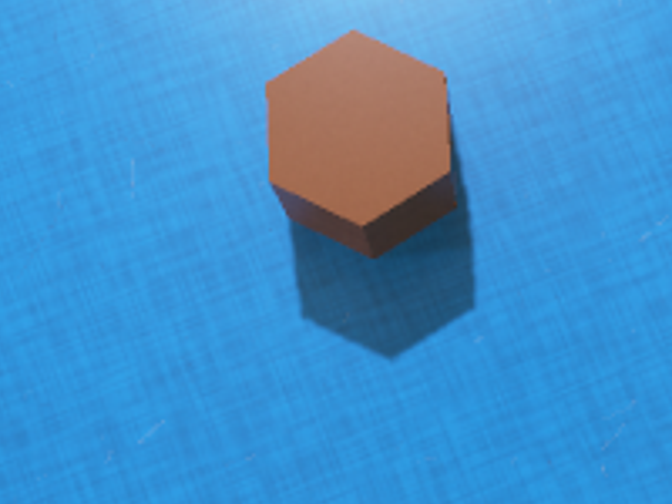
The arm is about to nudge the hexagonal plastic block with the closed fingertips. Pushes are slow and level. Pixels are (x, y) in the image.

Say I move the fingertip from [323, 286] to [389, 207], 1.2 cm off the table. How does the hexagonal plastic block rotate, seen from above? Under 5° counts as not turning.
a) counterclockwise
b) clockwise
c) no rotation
a
